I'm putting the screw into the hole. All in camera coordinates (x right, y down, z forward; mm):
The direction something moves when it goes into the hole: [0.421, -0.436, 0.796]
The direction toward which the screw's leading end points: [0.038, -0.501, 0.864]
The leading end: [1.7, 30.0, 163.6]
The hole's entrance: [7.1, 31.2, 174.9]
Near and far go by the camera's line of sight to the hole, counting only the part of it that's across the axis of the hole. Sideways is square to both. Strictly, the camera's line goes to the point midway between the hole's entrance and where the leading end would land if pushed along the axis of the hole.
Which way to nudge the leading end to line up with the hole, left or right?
right
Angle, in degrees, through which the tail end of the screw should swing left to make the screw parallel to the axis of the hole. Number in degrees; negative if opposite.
+21.0
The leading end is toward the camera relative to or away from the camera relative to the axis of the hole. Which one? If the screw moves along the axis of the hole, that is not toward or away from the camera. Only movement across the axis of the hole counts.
toward
